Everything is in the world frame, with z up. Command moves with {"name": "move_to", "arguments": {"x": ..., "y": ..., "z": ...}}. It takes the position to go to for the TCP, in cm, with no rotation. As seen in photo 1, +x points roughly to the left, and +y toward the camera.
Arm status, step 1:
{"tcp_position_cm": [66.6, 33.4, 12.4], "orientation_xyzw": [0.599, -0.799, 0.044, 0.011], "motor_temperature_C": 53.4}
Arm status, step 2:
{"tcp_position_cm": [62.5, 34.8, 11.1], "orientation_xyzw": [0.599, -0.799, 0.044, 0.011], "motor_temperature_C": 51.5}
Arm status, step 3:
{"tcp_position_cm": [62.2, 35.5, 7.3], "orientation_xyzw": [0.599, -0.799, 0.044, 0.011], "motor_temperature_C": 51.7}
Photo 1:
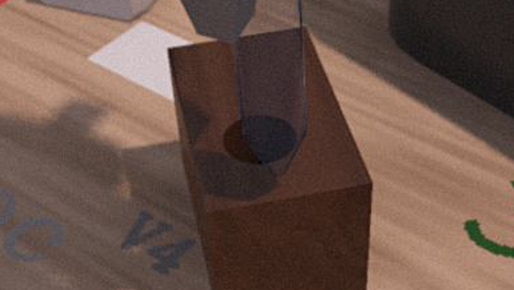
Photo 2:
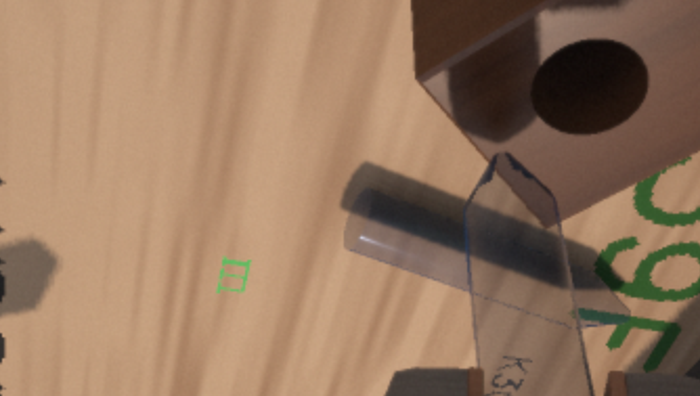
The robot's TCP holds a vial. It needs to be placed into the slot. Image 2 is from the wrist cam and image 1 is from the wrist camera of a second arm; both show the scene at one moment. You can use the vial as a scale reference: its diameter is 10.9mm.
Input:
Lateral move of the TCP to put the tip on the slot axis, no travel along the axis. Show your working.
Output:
Now at [62.2, 35.5, 7.3]
Move by [0.5, -1.2, 0.0]
x: 62.2 + 0.5 = 62.7
y: 35.5 - 1.2 = 34.3
z: 7.3 + 0.0 = 7.3
Final answer: {"name": "move_to", "arguments": {"x": 62.7, "y": 34.3, "z": 7.3}}
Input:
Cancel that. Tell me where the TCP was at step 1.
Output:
[66.6, 33.4, 12.4]
